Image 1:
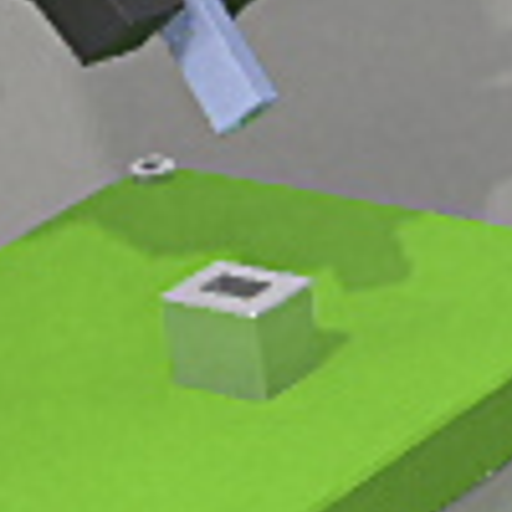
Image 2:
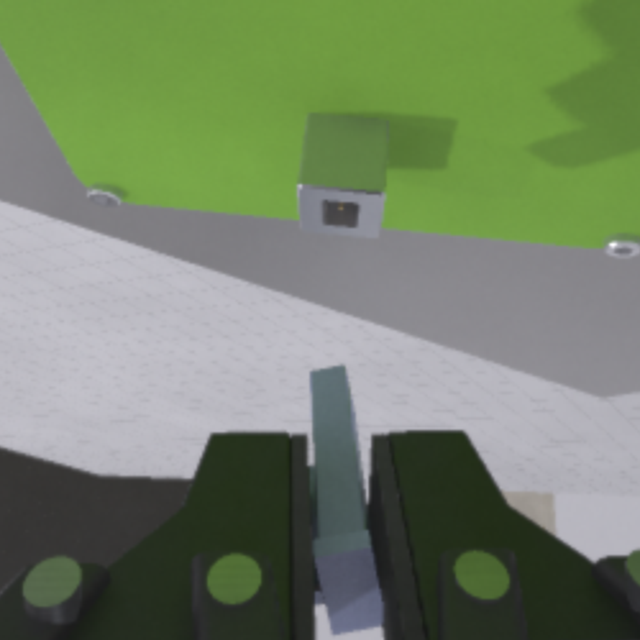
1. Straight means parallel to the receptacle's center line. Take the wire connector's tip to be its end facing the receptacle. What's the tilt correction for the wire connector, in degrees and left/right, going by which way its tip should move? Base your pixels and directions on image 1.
25° left
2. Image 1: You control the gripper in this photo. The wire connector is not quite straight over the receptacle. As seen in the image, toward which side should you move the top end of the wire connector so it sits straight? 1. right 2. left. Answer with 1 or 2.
1
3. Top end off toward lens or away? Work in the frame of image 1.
away
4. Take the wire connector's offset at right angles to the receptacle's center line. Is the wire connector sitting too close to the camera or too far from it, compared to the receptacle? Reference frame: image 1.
Too close
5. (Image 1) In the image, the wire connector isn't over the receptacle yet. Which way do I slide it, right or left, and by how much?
Left, 4.0 mm
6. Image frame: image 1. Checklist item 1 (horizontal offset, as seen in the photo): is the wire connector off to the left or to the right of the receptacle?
Right
